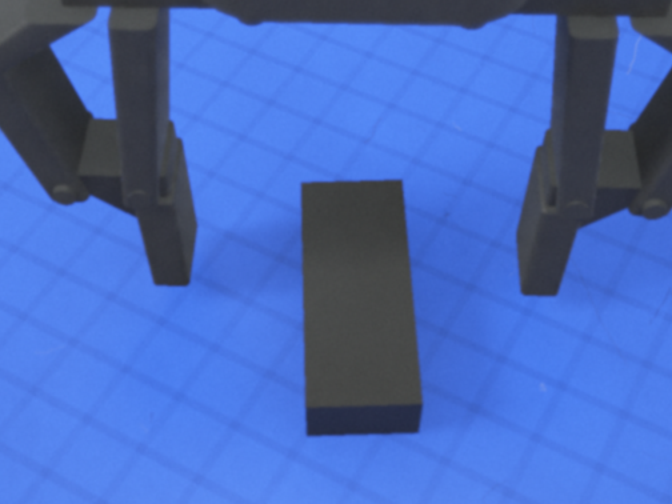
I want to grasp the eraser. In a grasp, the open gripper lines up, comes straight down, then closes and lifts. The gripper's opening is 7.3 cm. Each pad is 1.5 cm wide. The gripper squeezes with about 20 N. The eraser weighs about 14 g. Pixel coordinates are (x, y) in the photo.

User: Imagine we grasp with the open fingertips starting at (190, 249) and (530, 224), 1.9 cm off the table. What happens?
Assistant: The fingers miss it, and close on air.
